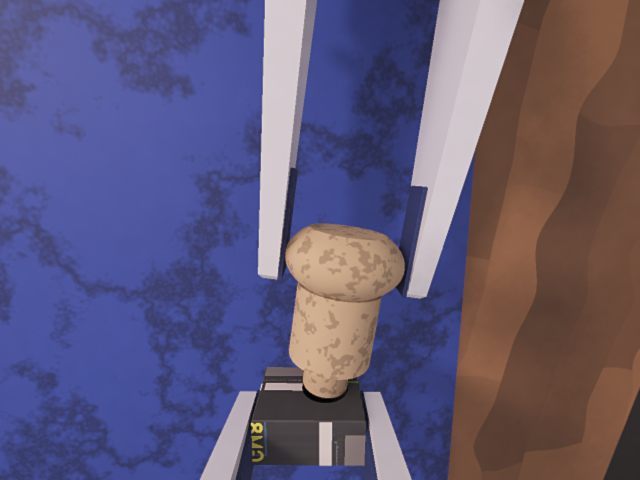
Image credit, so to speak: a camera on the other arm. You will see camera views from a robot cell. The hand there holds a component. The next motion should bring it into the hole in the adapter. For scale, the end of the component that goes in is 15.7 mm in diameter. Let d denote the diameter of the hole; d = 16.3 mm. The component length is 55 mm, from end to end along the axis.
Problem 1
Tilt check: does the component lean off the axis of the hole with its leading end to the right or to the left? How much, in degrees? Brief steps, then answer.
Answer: Leading end at [324, 383]
50 mm back along its center line: [346, 245]
If it were straight, that would be at [326, 244]
The difference has a component of 20.4 px to the right
At about 3.12 px/mm, that's 20.4 / 3.12 = 6.5 mm
Its rear end leans asin(6.5 / 50) = 7° that way, so its leading end points to the left
Answer: Left, 7°
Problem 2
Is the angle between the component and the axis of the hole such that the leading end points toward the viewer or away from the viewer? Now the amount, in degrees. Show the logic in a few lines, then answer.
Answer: Leading end at [324, 383]
50 mm back along its center line: [346, 245]
If it were straight, that would be at [326, 244]
The difference has a component of 0.6 px away from the viewer
At about 0.69 px/mm, that's 0.6 / 0.69 = 0.9 mm
Its rear end leans asin(0.9 / 50) = 1° that way, so its leading end points toward the viewer
Answer: Toward, 1°
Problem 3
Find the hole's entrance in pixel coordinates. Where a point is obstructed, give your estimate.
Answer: [325, 386]
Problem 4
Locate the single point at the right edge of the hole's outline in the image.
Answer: [348, 387]
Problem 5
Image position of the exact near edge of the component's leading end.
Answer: [324, 397]
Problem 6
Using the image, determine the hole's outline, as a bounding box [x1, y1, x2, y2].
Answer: [302, 372, 348, 403]
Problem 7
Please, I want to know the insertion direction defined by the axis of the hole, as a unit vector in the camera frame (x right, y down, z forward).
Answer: [-0.01, 0.98, 0.20]
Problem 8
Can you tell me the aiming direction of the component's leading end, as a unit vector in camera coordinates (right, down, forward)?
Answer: [-0.14, 0.97, 0.19]
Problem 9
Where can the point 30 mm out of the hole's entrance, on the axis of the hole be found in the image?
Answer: [326, 307]
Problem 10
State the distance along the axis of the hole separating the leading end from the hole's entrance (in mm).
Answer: 1.4 mm
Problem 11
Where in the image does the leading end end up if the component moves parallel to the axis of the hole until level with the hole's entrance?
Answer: [324, 387]
